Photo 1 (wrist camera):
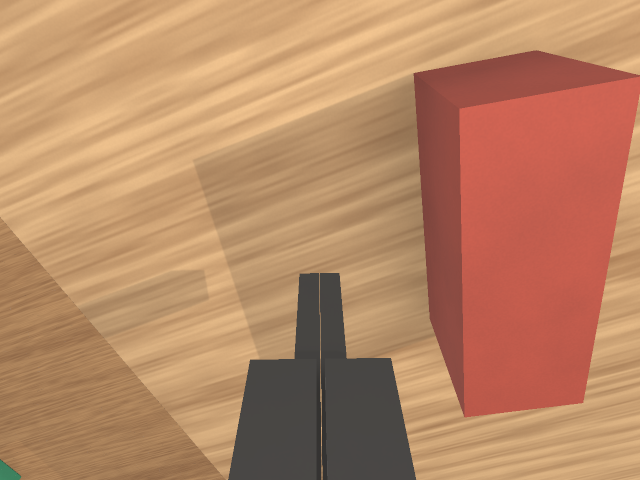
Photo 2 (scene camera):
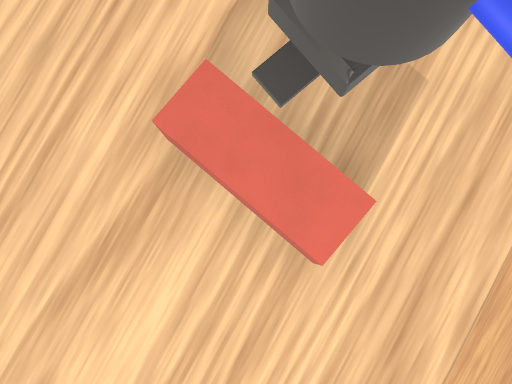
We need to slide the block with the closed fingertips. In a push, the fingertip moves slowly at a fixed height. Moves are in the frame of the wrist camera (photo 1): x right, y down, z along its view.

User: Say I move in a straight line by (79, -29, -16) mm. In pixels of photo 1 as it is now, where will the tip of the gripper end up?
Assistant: (553, 211)

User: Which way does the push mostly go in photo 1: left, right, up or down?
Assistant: right

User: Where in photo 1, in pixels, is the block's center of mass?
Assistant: (499, 239)

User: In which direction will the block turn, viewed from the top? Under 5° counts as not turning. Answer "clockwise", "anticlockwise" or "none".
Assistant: clockwise

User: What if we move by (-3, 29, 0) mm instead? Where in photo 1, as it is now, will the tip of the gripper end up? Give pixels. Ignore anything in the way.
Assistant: (310, 368)

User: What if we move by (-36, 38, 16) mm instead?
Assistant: (232, 379)

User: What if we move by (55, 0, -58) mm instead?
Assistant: (552, 320)

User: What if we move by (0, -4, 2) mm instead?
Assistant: (319, 280)
